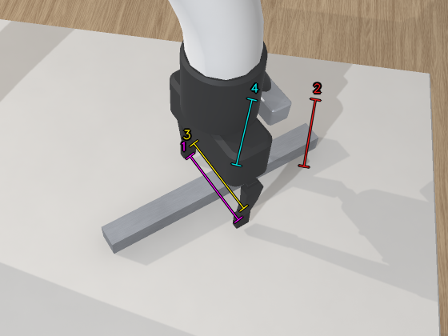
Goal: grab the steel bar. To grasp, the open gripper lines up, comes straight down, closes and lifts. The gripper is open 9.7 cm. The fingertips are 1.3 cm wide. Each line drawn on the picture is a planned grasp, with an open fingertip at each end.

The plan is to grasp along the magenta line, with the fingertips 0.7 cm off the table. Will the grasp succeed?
Yes.
